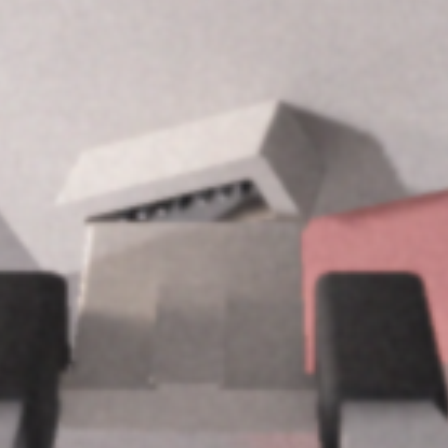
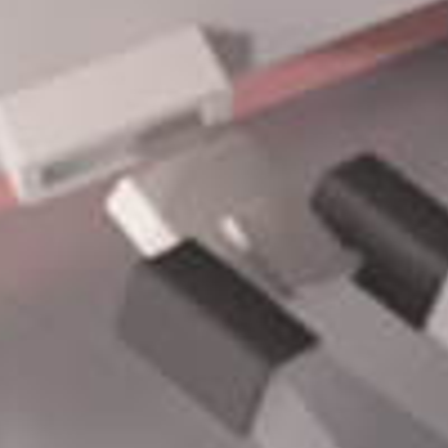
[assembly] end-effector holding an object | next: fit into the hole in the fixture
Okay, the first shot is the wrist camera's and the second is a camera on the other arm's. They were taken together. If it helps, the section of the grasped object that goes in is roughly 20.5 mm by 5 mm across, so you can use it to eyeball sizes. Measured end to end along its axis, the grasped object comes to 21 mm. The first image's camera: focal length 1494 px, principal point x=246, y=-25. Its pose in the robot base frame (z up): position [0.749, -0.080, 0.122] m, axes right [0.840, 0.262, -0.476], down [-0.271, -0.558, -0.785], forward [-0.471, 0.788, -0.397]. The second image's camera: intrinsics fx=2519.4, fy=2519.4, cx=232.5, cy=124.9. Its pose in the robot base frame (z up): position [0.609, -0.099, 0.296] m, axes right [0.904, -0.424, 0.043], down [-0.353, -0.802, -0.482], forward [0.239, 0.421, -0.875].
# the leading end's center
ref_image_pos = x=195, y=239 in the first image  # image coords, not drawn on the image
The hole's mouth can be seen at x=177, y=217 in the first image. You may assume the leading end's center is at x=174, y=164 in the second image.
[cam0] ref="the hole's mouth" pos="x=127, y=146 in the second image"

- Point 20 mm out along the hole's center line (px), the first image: x=111, y=368
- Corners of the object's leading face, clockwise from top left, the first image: x=89, y=221, x=301, y=221, x=300, y=258, x=92, y=258
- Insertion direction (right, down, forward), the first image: [0.26, -0.56, 0.79]
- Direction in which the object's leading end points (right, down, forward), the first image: [0.00, -0.55, 0.83]
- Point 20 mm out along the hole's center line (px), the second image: x=201, y=293
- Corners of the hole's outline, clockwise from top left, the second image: x=41, y=168, x=212, y=101, x=210, y=124, x=42, y=190
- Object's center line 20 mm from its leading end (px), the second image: x=286, y=299
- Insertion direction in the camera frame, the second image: [-0.42, -0.80, 0.42]
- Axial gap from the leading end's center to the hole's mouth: 4.4 mm
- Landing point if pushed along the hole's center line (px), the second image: x=158, y=133
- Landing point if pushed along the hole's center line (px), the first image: x=208, y=209
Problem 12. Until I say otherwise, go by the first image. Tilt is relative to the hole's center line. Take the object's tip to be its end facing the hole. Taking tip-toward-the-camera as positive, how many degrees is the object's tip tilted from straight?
-6 degrees
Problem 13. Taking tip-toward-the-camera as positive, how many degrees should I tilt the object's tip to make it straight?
6 degrees
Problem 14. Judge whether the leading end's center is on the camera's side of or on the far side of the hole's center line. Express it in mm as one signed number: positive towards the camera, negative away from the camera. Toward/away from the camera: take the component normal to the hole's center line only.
2.9
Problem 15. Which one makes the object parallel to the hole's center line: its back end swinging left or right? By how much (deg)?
Left, 14°
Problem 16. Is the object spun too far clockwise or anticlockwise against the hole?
clockwise
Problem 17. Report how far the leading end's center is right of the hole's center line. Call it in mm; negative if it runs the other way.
2.5
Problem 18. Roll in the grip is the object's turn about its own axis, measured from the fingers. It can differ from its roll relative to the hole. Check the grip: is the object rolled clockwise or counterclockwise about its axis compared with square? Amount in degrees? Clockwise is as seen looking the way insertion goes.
0°
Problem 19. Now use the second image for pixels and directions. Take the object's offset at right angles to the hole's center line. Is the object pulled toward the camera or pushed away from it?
pushed
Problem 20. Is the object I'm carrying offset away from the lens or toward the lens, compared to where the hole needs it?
It's offset away from the lens.
